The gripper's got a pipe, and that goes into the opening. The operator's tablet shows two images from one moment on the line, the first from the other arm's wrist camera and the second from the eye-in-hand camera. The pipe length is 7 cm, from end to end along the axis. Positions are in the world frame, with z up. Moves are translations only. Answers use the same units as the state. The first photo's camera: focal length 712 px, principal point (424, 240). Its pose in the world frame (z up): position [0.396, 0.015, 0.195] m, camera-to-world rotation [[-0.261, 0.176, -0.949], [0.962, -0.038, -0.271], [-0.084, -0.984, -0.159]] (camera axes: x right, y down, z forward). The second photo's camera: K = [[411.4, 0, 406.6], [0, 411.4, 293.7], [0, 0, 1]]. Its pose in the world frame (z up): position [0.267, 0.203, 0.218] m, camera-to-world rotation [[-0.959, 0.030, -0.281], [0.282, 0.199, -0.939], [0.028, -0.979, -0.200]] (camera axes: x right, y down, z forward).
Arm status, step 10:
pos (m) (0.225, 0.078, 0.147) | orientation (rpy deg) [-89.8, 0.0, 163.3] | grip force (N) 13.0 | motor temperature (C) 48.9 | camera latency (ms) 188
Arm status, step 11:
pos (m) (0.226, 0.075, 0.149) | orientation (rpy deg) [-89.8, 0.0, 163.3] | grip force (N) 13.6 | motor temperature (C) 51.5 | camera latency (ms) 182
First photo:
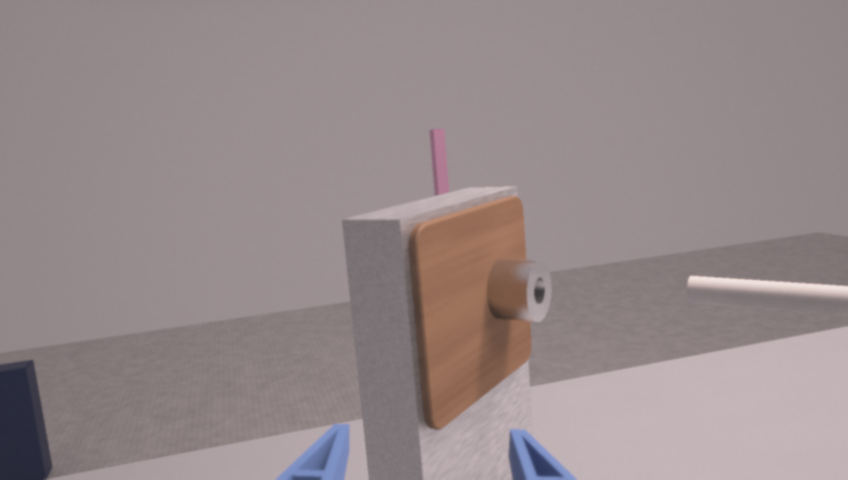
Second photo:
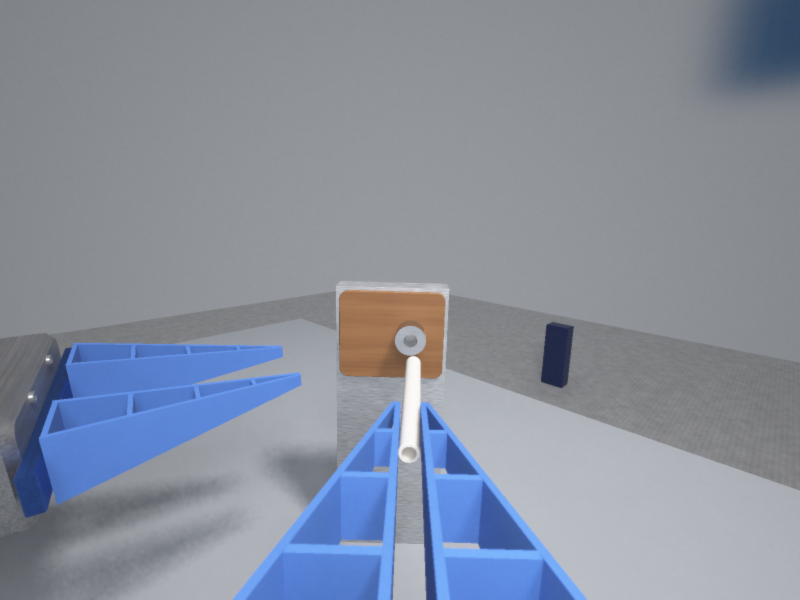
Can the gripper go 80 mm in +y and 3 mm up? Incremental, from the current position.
(0.000, 0.080, 0.003)

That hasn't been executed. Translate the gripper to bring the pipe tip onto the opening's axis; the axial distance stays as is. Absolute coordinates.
(0.227, 0.075, 0.147)
